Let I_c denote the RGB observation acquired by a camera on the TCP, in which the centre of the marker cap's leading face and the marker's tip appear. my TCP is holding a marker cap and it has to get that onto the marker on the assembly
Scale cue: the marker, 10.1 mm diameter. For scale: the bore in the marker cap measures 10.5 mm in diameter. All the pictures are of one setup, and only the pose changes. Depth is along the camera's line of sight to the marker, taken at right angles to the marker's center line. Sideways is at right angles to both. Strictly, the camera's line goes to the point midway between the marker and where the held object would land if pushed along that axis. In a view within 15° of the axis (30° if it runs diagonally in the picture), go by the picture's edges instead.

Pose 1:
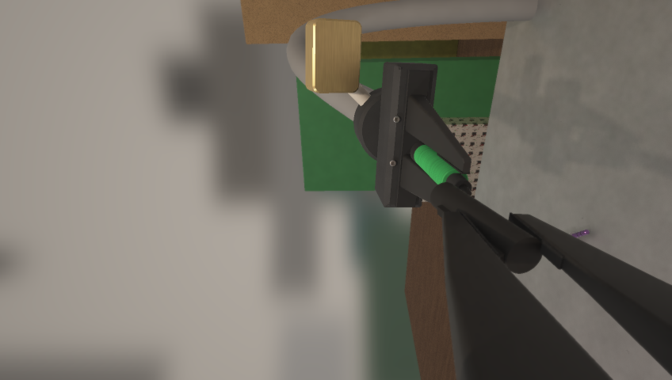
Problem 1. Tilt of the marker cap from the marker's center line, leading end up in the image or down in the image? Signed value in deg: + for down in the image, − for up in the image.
5.6
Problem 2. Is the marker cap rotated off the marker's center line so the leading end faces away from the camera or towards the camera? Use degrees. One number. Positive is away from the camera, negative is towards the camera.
-6.2
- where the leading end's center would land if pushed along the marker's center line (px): (442, 194)

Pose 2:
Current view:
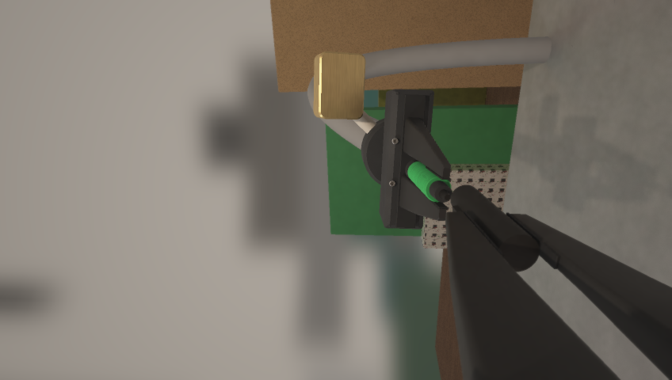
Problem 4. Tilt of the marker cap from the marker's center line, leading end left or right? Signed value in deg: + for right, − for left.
0.3
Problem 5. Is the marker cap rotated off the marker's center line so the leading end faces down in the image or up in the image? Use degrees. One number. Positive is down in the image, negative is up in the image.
-4.4
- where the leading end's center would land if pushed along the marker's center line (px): (460, 194)
